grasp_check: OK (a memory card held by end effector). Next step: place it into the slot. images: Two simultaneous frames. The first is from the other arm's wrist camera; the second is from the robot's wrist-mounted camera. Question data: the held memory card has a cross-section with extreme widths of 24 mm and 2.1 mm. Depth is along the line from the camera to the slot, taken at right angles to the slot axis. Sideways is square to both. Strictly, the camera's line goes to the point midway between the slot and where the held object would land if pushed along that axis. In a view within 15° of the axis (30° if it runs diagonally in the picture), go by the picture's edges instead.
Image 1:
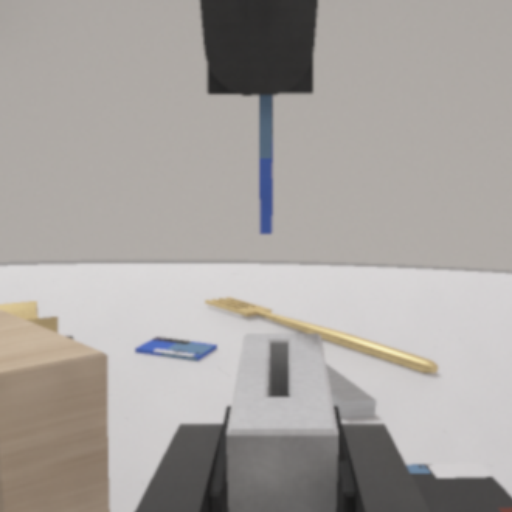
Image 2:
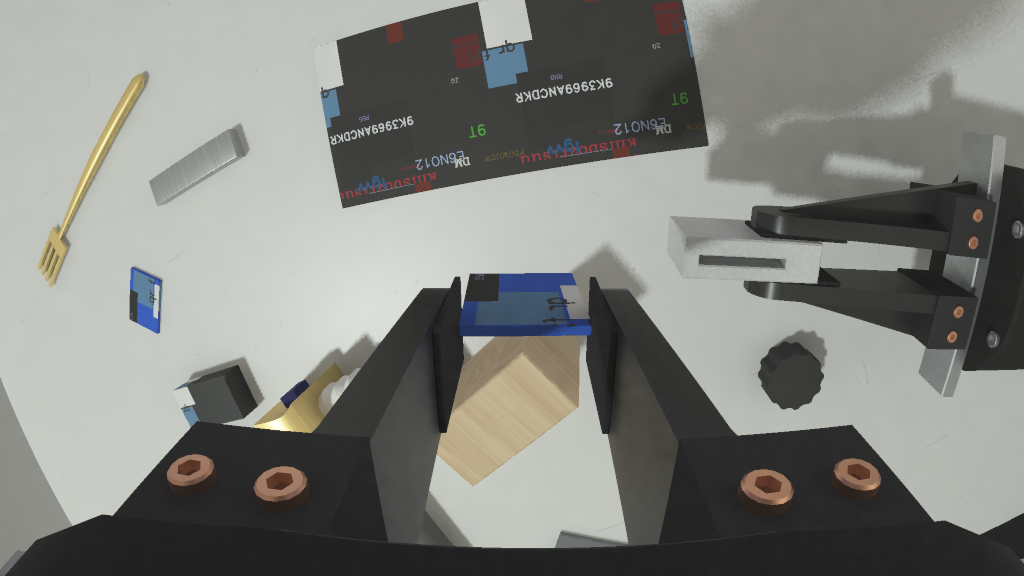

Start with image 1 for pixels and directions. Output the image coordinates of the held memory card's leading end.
x=267, y=218
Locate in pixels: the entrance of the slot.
x=279, y=364
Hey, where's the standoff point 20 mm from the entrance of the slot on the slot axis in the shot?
x=278, y=204
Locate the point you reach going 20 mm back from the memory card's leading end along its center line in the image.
x=266, y=113
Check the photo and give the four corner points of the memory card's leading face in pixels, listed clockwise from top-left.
x=262, y=203, x=273, y=203, x=271, y=234, x=259, y=234
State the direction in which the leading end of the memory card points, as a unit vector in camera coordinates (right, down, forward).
[0.00, 0.87, 0.50]
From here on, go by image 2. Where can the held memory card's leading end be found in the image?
x=520, y=277
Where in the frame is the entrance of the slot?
x=743, y=262
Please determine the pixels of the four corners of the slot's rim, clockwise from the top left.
x=699, y=255, x=786, y=259, x=785, y=268, x=698, y=264
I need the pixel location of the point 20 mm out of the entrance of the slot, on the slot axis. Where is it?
x=768, y=286
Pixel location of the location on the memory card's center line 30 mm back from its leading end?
x=525, y=326
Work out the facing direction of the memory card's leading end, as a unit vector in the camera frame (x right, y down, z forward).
[-0.01, -0.32, 0.95]
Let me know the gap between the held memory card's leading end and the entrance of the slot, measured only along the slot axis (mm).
12.0 mm
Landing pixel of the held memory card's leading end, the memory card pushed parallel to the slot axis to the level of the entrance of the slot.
x=525, y=263
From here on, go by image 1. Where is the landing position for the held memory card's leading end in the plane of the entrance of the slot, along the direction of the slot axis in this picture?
x=267, y=280
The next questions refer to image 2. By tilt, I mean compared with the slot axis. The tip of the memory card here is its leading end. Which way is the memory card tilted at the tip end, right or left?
Left
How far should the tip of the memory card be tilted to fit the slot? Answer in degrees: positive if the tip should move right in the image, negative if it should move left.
+7°
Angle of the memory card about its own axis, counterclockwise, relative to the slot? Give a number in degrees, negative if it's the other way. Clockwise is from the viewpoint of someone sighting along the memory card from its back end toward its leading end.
0
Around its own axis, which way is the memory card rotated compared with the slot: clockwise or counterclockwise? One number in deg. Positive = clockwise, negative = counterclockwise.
0
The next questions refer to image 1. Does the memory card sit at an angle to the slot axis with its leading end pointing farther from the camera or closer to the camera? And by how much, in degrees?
Farther, 8°
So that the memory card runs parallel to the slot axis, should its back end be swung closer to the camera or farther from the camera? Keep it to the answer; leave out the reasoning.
Farther
